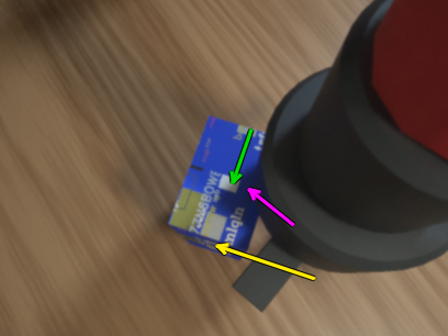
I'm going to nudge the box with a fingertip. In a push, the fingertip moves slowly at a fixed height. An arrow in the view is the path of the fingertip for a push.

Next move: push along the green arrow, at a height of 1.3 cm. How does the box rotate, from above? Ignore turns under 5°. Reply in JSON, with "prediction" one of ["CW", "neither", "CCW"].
{"prediction": "neither"}
